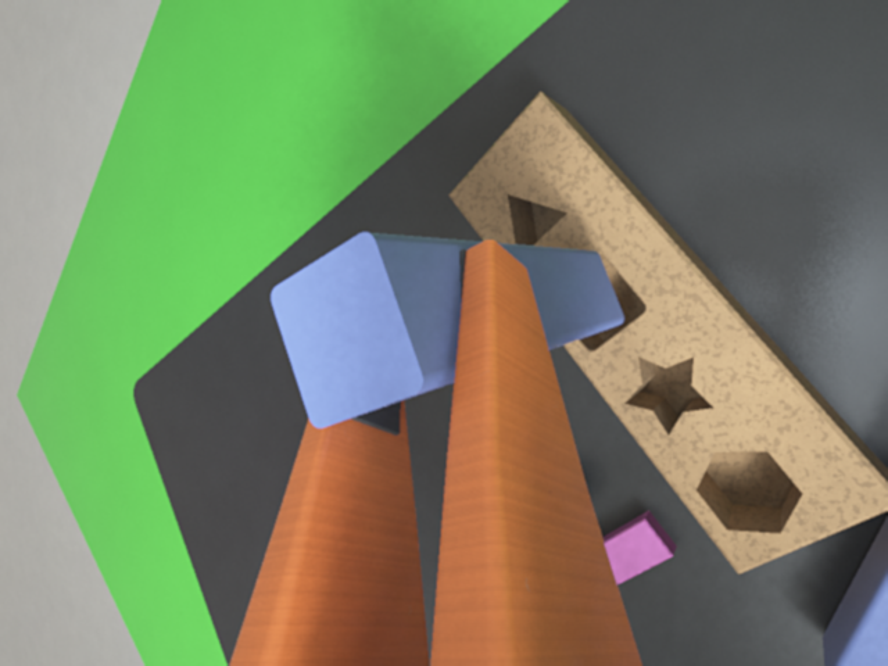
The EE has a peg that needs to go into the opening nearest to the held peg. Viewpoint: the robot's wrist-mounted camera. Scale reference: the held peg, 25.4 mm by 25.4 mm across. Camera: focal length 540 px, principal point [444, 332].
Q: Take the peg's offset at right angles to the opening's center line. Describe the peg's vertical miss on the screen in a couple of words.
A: Too far up
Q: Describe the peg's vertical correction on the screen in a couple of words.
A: Move it down
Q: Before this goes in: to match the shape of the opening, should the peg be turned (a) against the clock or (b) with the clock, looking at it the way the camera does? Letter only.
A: a
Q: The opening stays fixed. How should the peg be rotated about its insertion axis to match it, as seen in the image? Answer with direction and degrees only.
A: counterclockwise 18 degrees
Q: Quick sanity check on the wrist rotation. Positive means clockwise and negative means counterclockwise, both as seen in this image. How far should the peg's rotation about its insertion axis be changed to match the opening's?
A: -18°
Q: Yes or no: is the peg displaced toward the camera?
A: No
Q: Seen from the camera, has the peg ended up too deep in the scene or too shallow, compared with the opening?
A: Too deep
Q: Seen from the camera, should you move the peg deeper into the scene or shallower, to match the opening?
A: Shallower
